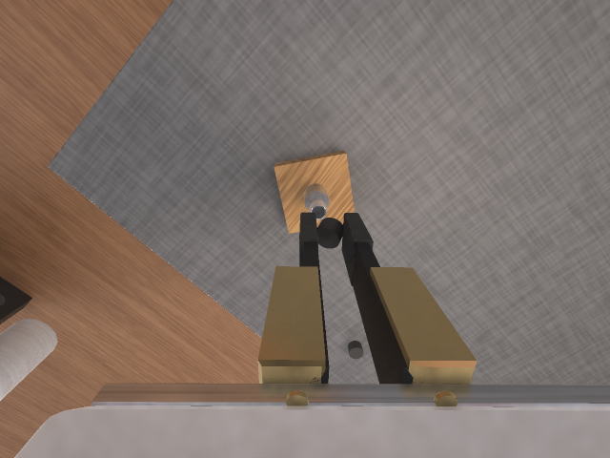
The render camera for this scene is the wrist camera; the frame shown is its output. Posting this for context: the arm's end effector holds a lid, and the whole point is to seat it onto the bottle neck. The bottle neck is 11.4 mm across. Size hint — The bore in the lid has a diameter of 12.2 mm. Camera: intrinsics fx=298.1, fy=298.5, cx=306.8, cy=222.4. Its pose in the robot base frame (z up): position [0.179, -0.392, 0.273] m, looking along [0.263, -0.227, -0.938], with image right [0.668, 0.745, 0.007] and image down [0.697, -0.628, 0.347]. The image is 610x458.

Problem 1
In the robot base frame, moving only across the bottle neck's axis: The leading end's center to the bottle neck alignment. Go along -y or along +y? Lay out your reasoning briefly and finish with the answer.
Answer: Move right ≈ -7.1 mm, along [0.51, 0.86, 0.00]
Move to the far side ≈ -2.3 mm, along [0.86, -0.51, 0.00]
y: -7.1 × 0.86 + -2.3 × -0.51 = -4.9 mm
=> -y

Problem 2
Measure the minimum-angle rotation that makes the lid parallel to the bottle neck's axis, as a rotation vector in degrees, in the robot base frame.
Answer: [-28, 1, 0]

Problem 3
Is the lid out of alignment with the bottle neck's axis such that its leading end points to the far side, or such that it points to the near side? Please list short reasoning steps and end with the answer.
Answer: Leading end at (332, 227)
10 mm back along its center line: (327, 237)
If it were straight, that would be at (333, 233)
The difference has a component of 3.4 px to the far side
At about 1.51 px/mm, that's 3.4 / 1.51 = 2.3 mm
Its tail end leans asin(2.3 / 10) = 13° that way, so its leading end points to the near side
=> Near side

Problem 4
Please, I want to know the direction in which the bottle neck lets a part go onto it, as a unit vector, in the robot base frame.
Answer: [0.00, 0.00, -1.00]

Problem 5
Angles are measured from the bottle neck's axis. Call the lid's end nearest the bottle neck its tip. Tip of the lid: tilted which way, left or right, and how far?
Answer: 25° to the right

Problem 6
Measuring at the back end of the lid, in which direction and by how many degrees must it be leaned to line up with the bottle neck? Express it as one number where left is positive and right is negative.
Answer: -25°

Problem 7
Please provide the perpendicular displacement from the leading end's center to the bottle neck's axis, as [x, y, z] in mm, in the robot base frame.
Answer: [-5.6, -5.0, 0.0]

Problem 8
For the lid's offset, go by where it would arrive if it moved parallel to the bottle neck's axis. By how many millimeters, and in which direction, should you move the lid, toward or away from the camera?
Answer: 2.3 mm toward the camera

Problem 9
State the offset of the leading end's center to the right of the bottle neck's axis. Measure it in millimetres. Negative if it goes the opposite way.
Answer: 7.1
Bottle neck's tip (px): (318, 212)
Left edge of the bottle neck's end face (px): (310, 214)
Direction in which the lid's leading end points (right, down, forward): [0.36, -0.59, 0.72]
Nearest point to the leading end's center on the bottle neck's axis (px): (320, 226)
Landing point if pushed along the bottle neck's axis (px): (328, 213)
